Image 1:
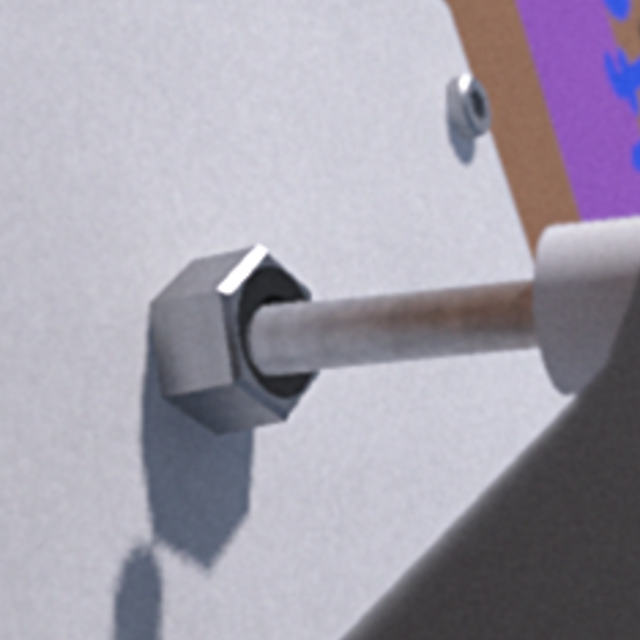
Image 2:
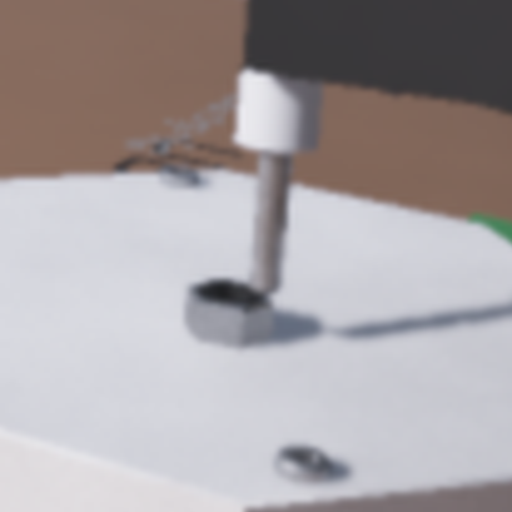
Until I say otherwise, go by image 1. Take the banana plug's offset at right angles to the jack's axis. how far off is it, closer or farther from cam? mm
closer, 4.9 mm

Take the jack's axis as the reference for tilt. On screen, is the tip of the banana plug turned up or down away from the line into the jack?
up

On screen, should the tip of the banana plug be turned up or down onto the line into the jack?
down

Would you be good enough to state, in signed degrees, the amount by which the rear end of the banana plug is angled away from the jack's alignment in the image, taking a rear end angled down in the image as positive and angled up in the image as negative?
+6°

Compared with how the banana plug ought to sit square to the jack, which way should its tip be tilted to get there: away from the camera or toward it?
Away from the camera
